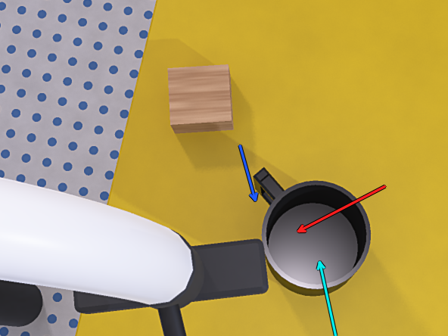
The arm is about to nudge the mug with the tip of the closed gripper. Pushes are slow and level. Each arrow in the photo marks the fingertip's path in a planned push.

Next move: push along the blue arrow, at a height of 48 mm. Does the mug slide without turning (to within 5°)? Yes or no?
No
